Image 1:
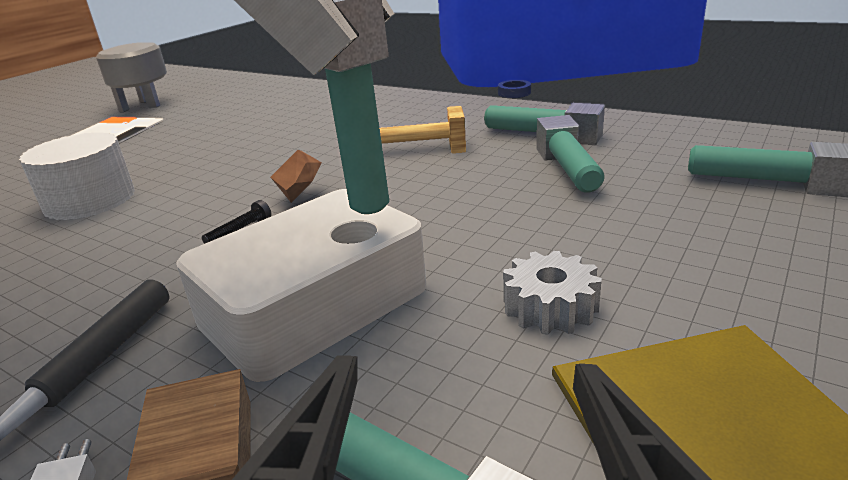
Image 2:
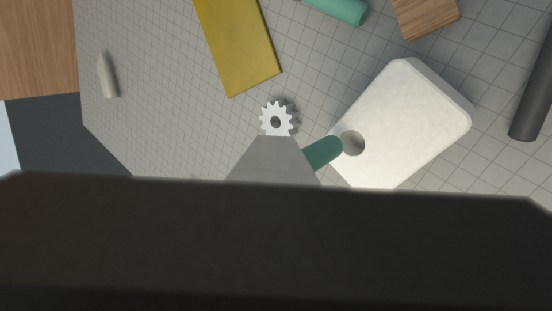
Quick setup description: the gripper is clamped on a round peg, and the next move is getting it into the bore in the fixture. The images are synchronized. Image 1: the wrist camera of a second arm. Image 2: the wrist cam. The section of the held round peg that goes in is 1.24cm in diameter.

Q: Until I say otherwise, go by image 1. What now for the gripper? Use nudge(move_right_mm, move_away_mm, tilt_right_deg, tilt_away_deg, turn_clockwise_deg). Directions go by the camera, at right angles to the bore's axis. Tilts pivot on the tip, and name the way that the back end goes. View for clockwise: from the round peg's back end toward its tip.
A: nudge(-6.1, 2.2, 1, 1, 0)
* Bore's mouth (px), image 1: [353, 231]
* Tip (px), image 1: [370, 207]
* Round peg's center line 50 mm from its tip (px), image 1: [343, 40]
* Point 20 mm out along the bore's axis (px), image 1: [344, 173]
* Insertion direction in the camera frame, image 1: [0.08, 0.86, 0.50]
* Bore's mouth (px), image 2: [351, 143]
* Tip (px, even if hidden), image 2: [333, 145]
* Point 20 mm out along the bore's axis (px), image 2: [335, 154]
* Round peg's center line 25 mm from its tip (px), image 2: [310, 159]
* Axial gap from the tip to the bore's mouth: 9 mm
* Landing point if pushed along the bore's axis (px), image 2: [340, 141]
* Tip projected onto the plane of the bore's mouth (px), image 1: [373, 232]
